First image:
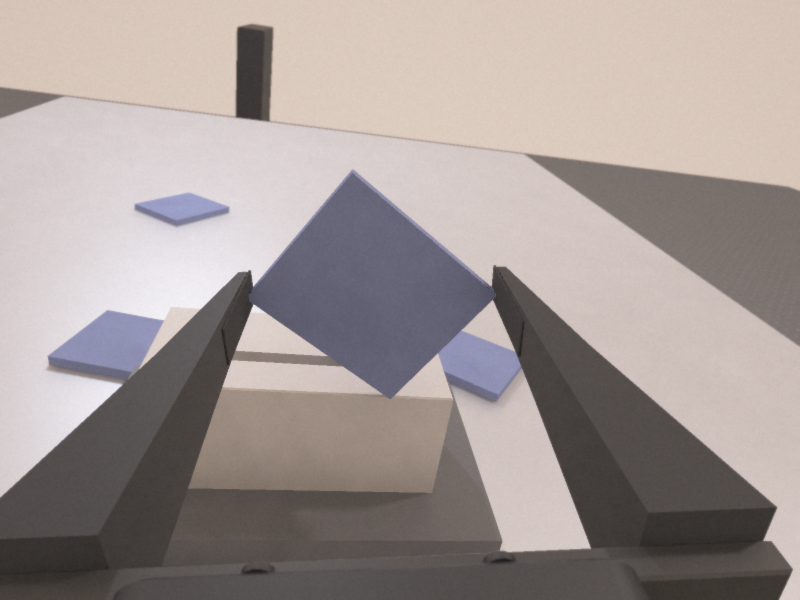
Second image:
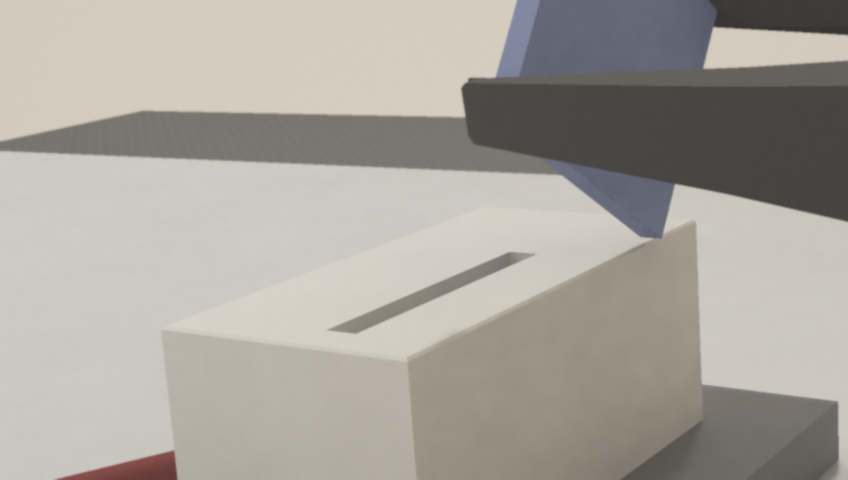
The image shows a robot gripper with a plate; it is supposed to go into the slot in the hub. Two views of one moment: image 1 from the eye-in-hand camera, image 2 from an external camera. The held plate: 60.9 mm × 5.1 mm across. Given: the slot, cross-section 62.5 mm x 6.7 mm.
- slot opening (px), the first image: (261, 357)
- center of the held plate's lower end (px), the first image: (322, 348)
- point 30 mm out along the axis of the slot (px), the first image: (264, 285)
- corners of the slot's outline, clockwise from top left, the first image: (175, 347), (343, 357), (344, 366), (171, 356)
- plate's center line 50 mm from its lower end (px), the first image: (422, 241)
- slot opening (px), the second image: (439, 289)
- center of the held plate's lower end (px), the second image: (579, 181)
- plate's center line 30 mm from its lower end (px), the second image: (615, 41)
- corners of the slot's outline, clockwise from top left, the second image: (325, 330), (509, 251), (537, 253), (356, 333)
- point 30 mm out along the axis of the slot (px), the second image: (428, 134)
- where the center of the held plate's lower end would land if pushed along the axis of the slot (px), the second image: (584, 270)
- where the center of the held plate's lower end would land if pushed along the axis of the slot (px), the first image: (317, 391)

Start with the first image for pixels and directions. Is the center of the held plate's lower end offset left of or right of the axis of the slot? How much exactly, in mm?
right, 21.1 mm

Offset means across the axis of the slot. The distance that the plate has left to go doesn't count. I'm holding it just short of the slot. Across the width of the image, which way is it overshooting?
To the right.

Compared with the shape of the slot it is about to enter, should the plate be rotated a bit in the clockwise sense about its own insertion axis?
No

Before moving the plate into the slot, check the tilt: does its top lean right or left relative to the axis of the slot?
right

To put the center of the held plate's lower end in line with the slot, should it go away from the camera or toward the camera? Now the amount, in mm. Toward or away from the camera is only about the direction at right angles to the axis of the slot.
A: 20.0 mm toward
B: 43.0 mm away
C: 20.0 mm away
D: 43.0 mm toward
C

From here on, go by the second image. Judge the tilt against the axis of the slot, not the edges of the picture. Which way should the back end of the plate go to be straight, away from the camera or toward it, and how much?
Toward the camera, 28.7 degrees.

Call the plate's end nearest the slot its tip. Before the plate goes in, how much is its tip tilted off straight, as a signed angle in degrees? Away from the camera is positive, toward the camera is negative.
-28.7°

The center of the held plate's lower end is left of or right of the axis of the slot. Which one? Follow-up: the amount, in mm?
right, 28.0 mm

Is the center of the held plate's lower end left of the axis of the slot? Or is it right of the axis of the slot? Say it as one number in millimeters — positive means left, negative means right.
-28.0
